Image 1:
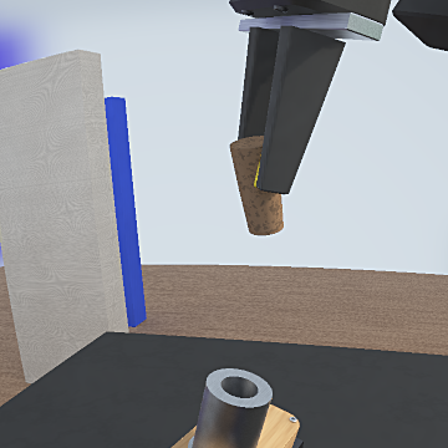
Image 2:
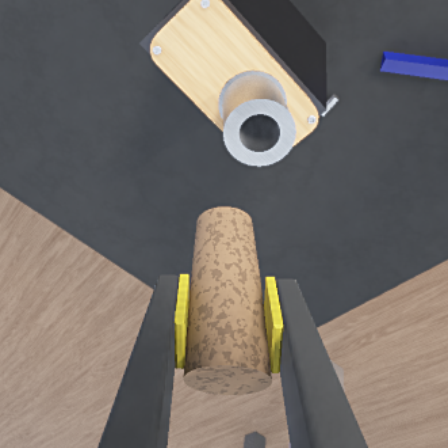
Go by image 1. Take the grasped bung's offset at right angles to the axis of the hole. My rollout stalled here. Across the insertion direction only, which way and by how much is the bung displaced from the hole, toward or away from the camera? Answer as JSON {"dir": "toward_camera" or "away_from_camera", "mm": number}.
{"dir": "away_from_camera", "mm": 15.4}
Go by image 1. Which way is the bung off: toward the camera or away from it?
Away from the camera, 15.4 mm.
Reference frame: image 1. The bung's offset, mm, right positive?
-5.0 mm
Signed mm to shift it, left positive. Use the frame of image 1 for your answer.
-5.0 mm
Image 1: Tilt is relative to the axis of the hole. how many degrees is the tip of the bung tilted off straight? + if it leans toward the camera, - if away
-10°
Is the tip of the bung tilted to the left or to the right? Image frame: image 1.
The tip is tilted to the right.
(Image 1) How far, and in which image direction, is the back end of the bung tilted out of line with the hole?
19° to the left
